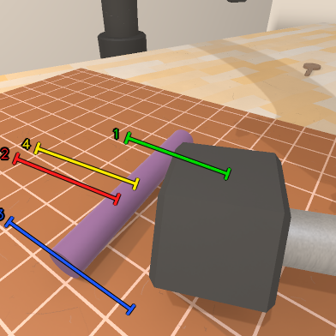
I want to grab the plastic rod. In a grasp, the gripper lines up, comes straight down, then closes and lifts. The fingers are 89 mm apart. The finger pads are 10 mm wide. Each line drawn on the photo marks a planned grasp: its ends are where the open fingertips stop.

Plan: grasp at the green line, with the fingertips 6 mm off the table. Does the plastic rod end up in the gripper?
Yes.
